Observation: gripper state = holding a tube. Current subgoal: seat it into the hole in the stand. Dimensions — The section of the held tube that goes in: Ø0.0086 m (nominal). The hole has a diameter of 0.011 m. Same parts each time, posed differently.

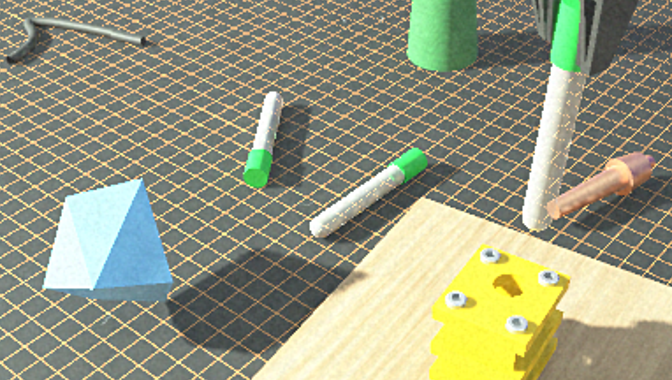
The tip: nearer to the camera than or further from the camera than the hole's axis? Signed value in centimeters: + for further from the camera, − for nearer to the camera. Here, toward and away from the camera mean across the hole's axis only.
-0.66

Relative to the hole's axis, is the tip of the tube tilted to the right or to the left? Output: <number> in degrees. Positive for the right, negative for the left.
-3

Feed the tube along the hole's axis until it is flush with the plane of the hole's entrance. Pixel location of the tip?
(523, 301)

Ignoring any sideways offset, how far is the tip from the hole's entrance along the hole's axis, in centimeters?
2.98 cm

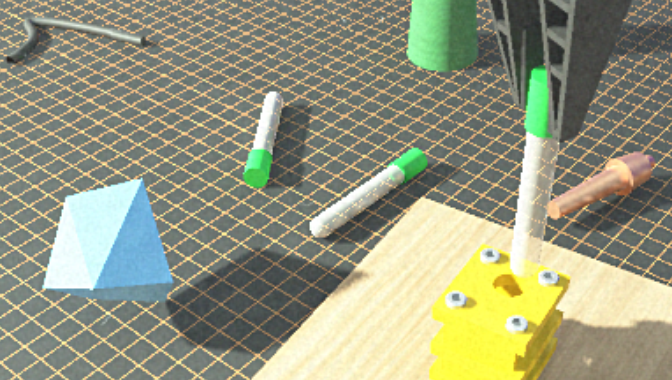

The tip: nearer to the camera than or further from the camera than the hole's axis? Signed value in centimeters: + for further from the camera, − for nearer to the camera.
-0.55

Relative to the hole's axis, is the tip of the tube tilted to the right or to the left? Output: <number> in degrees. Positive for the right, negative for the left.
0

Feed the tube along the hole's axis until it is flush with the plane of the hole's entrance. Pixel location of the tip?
(519, 298)

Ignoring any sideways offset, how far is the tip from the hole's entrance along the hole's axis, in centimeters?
1.03 cm
